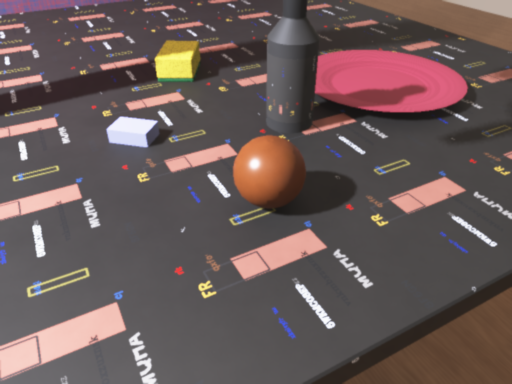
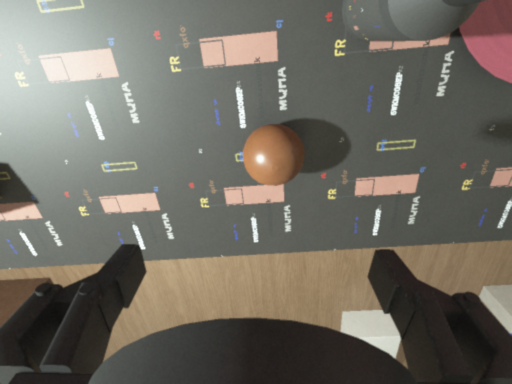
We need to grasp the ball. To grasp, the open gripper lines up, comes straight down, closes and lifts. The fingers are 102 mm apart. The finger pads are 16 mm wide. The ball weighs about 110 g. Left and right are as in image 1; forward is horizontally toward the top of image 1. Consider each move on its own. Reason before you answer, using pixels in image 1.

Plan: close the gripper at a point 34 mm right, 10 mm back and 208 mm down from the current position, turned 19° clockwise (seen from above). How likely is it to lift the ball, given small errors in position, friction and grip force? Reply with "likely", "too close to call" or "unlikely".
Open fingertips: (225, 168) and (325, 165)
Their height above the table: 34 mm
Way in: clear.
The fingers overlap it by 37 mm from their tips.
Width at the pads: 70 mm
Once gripped, the pads press on it head-on.
Weight: about 110 g
Center of mass: (269, 172), 11 mm horizontally from the middle of where it's gripped
The pads can hold that.
Answer: likely

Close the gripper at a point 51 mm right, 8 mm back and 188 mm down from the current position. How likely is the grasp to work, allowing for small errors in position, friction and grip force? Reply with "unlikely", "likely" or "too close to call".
Open fingertips: (245, 159) and (337, 138)
Their height above the table: 55 mm
Way in: a finger hits the ball at (246, 157).
Answer: unlikely

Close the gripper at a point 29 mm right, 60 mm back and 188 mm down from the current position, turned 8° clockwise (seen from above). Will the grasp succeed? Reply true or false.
Open fingertips: (216, 187) and (326, 170)
Their height above the table: 54 mm
Way in: clear.
The fingers overlap it by 1 mm from their tips.
They only catch its edge, so the first finger pushes it aside.
Answer: false
